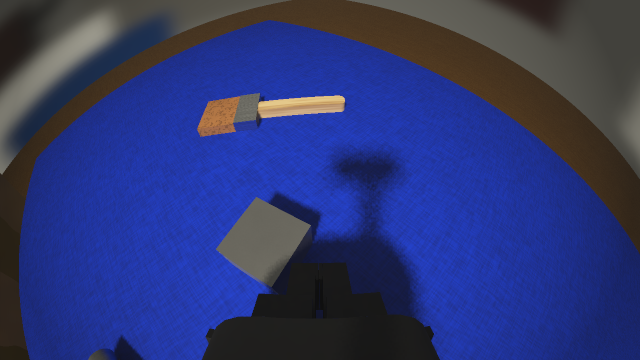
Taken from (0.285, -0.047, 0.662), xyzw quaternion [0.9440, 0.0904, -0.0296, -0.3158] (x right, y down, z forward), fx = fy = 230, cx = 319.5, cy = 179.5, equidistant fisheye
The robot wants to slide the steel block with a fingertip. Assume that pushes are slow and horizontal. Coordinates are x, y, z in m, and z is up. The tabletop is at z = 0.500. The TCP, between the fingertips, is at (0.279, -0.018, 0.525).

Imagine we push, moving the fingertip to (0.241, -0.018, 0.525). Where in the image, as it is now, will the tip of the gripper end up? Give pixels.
(257, 265)

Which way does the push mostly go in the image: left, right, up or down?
left

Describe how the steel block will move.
It slides, and turns clockwise by about 50° (seen from above).

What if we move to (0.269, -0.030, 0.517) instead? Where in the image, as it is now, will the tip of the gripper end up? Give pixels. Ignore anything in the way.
(298, 296)

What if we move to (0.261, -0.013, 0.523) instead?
(291, 265)
